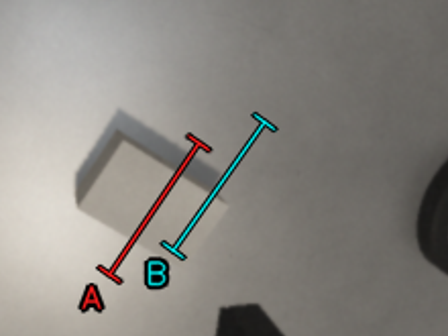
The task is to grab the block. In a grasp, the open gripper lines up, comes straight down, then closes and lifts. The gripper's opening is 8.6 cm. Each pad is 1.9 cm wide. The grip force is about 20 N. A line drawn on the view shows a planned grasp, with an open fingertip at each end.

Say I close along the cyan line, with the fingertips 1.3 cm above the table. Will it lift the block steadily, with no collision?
No.
